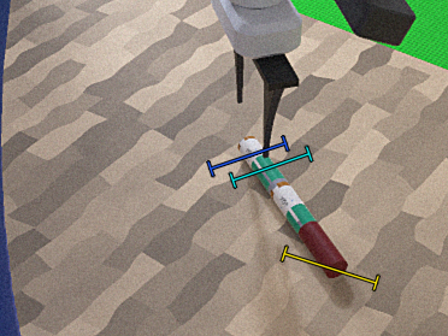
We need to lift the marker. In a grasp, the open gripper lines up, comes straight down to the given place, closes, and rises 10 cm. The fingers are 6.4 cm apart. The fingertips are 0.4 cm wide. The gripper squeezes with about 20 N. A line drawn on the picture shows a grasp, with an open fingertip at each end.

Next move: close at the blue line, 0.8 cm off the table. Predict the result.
It's held firmly, and lifts cleanly.
